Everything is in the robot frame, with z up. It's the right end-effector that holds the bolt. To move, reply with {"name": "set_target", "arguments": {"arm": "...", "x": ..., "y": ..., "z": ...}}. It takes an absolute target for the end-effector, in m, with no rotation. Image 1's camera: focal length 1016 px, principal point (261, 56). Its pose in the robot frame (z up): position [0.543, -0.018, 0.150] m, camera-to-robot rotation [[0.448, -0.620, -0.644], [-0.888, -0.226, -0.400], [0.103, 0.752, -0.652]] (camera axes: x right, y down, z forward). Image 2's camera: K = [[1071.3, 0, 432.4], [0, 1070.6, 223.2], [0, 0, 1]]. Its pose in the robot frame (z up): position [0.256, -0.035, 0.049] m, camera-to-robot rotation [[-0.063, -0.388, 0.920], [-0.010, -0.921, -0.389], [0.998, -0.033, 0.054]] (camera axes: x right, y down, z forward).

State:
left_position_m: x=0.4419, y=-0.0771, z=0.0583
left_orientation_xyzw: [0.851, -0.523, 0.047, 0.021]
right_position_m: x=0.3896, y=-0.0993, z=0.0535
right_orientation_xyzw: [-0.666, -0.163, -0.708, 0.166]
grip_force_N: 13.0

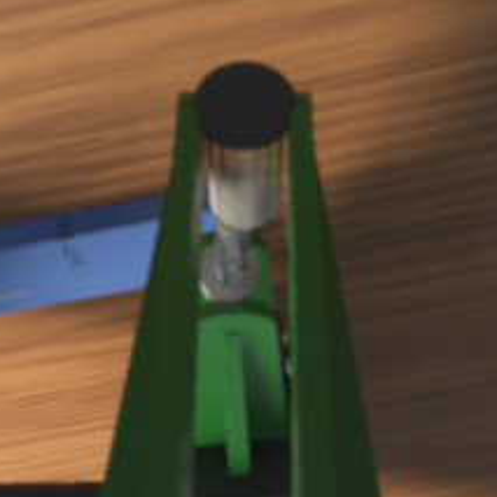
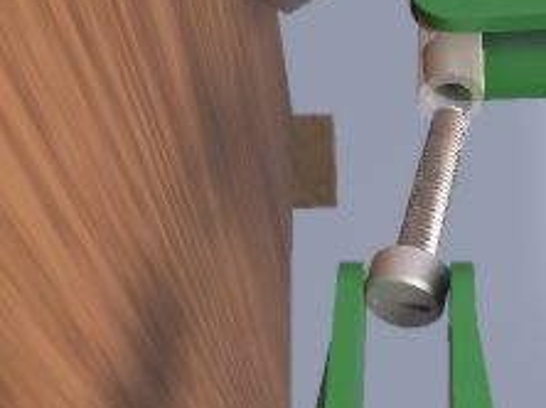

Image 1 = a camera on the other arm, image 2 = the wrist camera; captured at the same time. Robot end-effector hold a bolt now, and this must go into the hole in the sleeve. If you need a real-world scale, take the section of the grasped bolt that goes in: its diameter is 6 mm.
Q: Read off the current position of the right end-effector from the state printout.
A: x=0.3896, y=-0.0993, z=0.0535

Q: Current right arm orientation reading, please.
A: [-0.666, -0.163, -0.708, 0.166]
